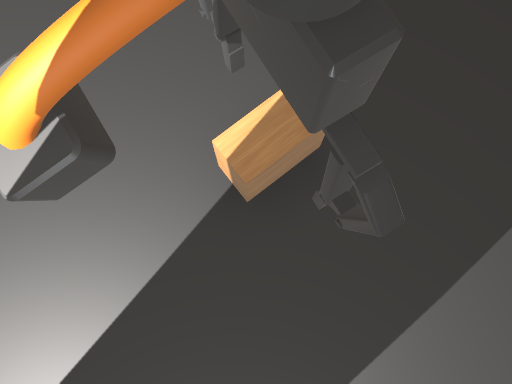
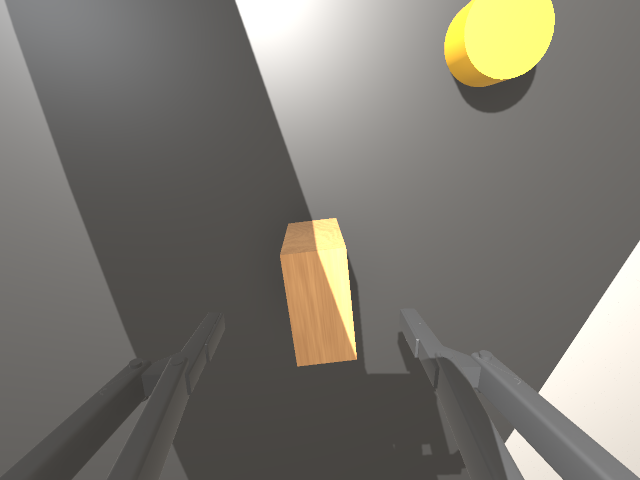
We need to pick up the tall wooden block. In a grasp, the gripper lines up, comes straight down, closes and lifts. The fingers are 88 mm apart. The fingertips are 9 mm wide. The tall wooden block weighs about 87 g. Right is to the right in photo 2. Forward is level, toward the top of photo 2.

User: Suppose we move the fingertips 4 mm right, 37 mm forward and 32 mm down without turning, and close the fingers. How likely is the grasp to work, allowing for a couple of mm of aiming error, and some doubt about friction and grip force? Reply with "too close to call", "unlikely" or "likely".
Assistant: too close to call

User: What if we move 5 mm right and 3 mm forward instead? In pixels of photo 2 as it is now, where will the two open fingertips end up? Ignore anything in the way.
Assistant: (234, 315) and (409, 311)

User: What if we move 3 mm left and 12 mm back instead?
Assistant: (219, 341) and (391, 337)

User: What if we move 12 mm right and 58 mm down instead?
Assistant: (263, 275) and (394, 273)

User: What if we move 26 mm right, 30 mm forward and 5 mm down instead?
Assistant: (275, 260) and (452, 257)

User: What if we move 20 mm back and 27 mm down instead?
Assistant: (238, 327) and (385, 324)

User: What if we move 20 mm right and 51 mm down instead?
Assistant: (275, 279) and (409, 277)

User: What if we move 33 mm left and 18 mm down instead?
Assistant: (171, 304) and (331, 301)

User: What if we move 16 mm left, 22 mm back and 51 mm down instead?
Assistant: (222, 311) and (354, 308)
